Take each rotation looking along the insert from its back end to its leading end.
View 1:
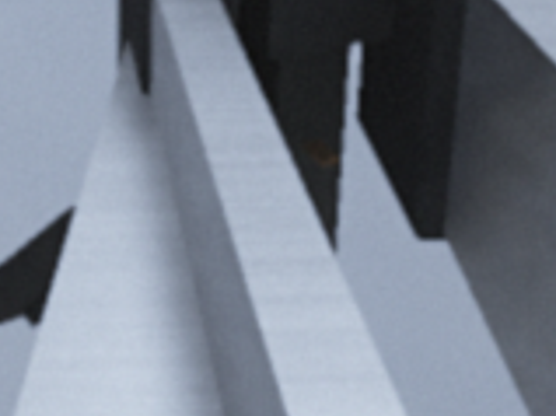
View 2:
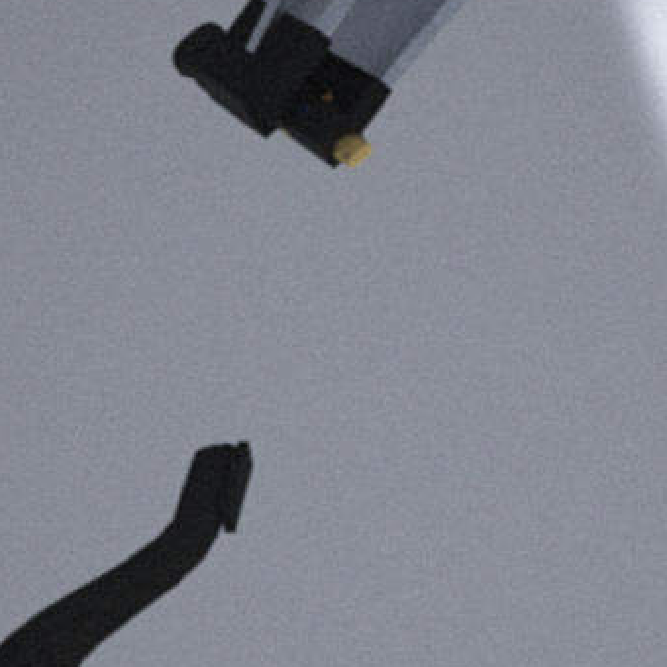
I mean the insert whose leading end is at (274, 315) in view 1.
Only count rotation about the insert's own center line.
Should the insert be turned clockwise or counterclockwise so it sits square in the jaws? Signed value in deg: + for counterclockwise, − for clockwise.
-18
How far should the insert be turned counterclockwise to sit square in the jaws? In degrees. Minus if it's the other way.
-18
